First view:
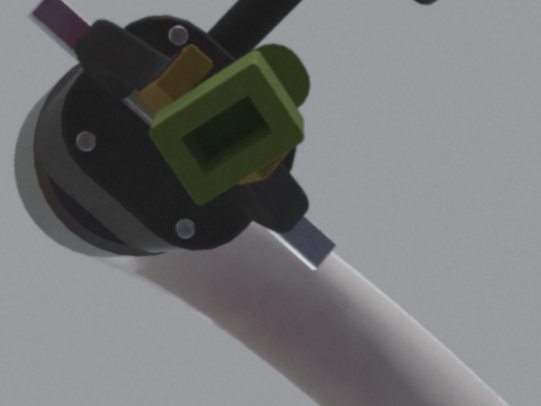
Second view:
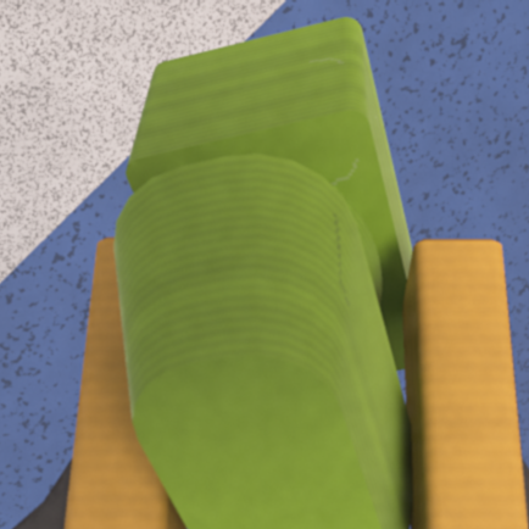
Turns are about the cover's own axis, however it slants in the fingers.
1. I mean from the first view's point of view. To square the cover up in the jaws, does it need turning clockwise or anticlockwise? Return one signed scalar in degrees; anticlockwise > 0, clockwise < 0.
15

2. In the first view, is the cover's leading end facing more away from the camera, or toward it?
Toward
